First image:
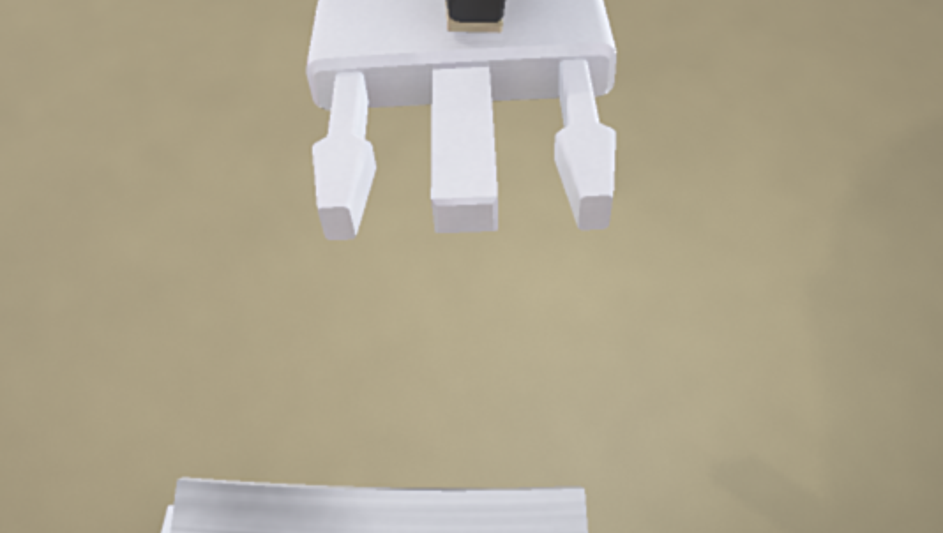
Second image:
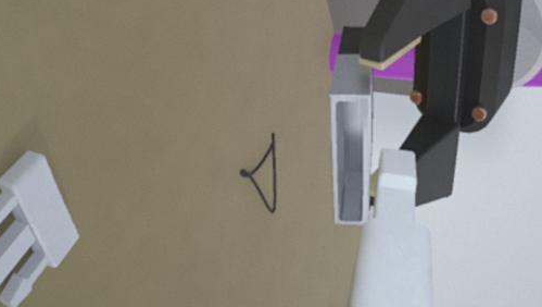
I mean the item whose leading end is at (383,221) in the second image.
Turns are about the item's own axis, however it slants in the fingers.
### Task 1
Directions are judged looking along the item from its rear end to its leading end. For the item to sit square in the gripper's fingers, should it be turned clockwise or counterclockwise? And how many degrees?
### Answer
counterclockwise, 7°
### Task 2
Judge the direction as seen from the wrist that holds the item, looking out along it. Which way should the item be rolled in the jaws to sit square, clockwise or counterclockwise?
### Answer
counterclockwise
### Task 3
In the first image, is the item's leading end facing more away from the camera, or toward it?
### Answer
toward
